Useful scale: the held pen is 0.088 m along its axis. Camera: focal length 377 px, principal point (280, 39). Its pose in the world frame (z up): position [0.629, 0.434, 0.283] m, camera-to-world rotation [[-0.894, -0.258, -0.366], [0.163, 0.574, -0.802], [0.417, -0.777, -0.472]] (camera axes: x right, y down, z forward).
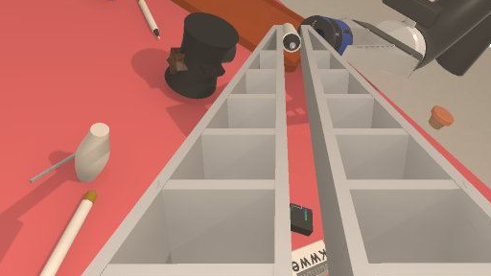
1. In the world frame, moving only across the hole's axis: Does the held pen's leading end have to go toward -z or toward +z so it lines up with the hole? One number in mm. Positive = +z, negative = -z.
-7

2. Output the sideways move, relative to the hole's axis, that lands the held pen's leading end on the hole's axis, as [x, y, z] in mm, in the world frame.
[6.7, -6.4, -7.2]

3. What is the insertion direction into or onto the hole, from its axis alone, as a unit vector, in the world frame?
[-0.79, -0.58, -0.22]

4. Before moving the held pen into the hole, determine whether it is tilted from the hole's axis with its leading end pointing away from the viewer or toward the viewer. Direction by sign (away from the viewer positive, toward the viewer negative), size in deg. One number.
32

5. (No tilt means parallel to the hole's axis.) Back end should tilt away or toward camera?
away

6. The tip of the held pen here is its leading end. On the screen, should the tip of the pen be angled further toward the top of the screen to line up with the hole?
No

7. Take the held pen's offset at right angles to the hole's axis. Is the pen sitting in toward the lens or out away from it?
in

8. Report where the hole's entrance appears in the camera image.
(318, 35)

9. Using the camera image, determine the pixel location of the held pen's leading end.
(287, 29)

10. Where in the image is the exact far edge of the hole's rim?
(312, 34)

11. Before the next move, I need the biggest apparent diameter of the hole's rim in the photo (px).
14 px

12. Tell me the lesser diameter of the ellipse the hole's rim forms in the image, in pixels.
12 px

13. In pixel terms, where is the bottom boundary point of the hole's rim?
(317, 42)

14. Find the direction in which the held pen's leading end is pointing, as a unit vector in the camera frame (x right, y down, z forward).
[-0.01, -0.10, 1.00]

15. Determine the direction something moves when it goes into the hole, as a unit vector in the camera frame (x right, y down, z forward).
[0.52, 0.04, 0.86]

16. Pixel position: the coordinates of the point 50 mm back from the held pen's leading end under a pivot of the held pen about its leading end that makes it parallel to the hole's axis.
(234, 22)

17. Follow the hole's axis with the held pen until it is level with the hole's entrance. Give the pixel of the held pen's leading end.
(332, 35)
